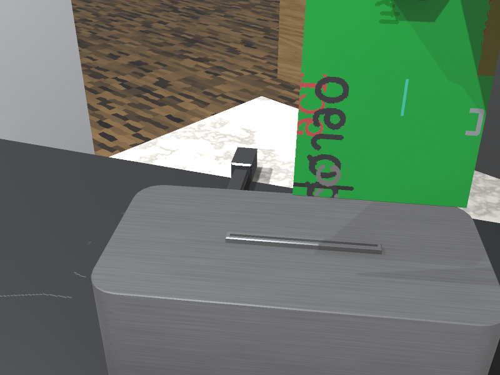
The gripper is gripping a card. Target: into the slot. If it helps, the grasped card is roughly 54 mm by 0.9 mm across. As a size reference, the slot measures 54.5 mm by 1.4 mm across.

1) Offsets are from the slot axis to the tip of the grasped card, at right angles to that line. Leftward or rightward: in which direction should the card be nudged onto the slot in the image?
Leftward

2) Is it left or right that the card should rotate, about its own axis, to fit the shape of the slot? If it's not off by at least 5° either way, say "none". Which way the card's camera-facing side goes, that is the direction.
none

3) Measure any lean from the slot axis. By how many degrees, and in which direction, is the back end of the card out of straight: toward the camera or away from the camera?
8°, away from the camera

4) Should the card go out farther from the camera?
Yes

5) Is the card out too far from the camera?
No

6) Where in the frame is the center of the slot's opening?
(302, 240)

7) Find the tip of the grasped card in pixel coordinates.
(378, 201)

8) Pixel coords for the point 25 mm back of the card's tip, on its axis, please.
(388, 124)

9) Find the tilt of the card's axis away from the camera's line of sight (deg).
66

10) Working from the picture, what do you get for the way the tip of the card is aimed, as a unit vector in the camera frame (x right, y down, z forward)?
[-0.03, 0.92, 0.40]

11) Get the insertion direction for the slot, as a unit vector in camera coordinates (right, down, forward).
[-0.01, 0.86, 0.51]

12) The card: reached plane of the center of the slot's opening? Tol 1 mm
No

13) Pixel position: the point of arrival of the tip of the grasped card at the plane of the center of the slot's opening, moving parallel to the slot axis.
(367, 271)
